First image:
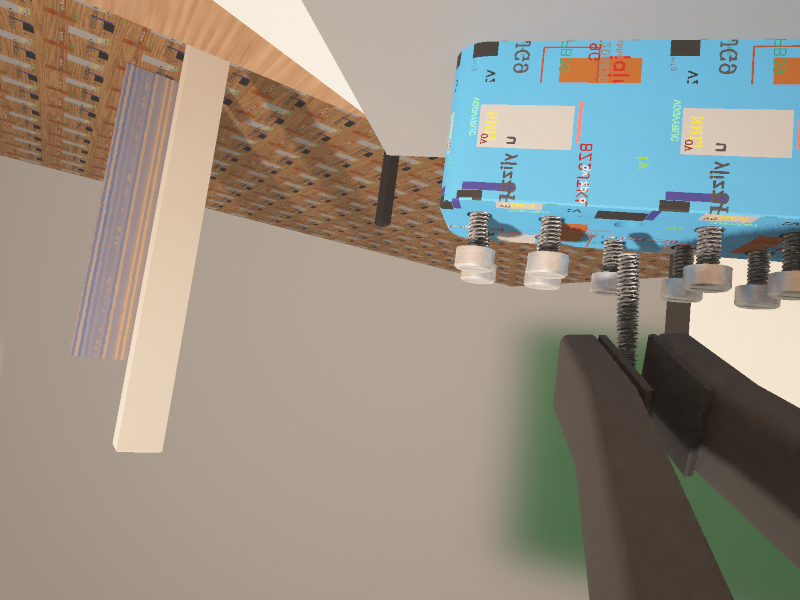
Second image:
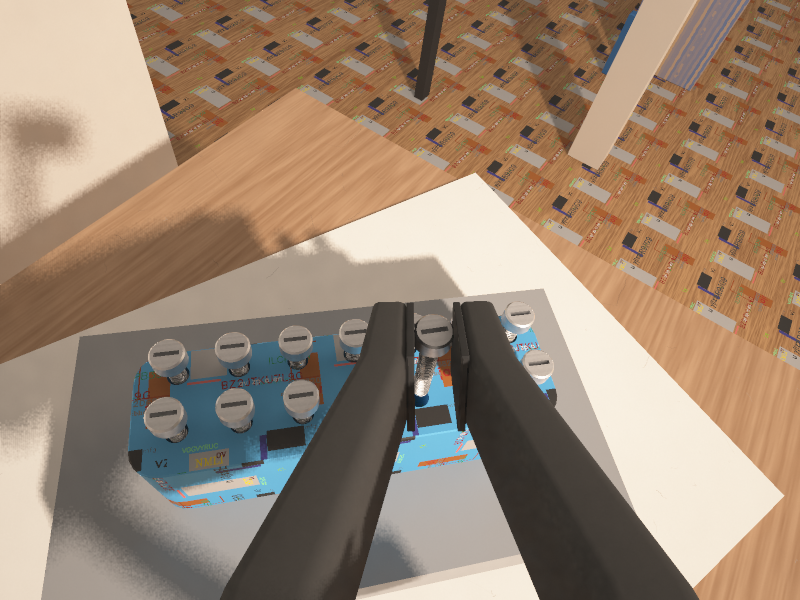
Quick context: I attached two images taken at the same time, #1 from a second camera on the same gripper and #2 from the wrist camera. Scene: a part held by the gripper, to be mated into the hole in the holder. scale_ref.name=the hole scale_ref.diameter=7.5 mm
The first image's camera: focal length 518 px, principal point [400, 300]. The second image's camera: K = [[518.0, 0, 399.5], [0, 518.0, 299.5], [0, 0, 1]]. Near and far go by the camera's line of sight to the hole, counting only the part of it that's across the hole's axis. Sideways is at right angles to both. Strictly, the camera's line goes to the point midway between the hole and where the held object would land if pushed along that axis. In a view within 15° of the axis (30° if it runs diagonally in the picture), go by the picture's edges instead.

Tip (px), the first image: [629, 254]
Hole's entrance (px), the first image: [628, 224]
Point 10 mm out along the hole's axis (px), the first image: [625, 259]
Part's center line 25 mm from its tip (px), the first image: [626, 345]
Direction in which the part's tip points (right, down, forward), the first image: [0.07, -0.99, 0.11]
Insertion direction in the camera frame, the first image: [0.13, -0.99, 0.11]
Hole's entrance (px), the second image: [418, 397]
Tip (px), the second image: [420, 388]
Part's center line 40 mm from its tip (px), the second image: [434, 331]
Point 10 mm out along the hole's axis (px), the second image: [422, 386]
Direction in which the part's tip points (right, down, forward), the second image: [-0.06, 0.55, 0.83]
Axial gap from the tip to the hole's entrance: 8.6 mm
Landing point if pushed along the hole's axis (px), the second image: [416, 398]
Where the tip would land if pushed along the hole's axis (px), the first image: [631, 224]
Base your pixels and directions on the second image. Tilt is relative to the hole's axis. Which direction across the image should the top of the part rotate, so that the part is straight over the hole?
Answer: Right
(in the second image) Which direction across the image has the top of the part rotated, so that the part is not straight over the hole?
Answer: Left
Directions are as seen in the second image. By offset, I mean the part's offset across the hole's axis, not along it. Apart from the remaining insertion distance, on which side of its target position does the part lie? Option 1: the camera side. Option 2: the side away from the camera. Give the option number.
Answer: 1
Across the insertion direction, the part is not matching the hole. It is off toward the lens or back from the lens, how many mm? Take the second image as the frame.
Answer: Toward the lens, 0.7 mm.
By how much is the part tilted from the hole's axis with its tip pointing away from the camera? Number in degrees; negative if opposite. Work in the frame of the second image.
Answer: 1
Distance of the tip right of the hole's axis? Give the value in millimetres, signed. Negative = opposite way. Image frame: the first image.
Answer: 0.8
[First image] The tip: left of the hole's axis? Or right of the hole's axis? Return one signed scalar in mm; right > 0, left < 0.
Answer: 0.8
